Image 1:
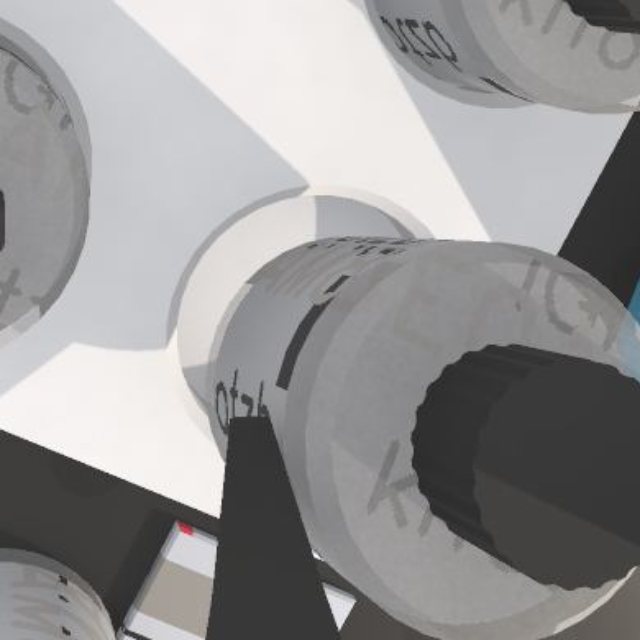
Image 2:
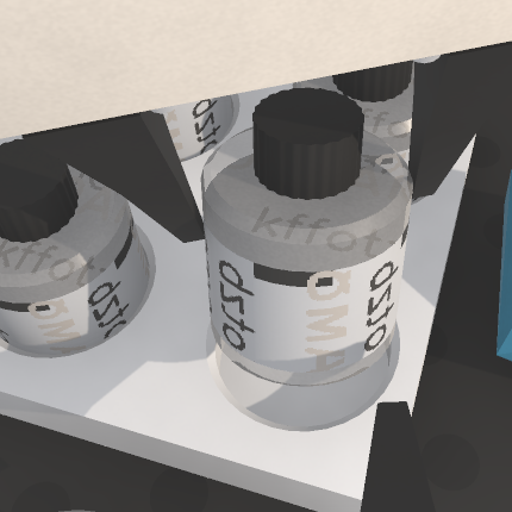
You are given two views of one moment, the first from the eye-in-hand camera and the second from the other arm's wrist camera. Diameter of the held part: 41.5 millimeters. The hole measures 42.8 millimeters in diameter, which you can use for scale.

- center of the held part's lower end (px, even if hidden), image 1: (343, 382)
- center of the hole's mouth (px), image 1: (316, 334)
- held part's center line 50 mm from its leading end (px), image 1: (553, 464)
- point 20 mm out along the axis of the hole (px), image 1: (360, 384)
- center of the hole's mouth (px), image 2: (302, 338)
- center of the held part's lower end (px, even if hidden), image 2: (302, 319)
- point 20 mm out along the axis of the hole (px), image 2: (300, 293)
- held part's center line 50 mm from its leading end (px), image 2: (308, 131)
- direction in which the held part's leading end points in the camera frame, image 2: [-0.01, 0.80, 0.60]
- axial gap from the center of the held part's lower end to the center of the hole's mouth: 13 mm
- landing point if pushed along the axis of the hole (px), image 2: (304, 348)
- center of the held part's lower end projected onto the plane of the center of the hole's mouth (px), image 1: (315, 350)
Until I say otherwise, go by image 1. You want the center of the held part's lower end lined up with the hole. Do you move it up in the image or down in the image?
up
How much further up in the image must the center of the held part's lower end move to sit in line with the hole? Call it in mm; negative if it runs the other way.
+3
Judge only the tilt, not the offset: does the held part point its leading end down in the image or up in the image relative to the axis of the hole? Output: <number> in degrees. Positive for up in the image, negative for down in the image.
-13
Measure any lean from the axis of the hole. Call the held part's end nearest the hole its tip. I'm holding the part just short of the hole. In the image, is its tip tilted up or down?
Down
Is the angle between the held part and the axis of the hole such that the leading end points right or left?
left
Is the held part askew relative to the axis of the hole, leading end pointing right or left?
left
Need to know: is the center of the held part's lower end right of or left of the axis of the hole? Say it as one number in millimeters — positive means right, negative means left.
0
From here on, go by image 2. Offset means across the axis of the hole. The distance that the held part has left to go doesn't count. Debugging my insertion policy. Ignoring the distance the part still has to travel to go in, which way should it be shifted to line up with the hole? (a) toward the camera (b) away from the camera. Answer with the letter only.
b
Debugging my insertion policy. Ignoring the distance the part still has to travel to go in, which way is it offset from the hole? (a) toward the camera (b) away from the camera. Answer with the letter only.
a
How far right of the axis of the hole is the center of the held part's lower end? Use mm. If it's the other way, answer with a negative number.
0
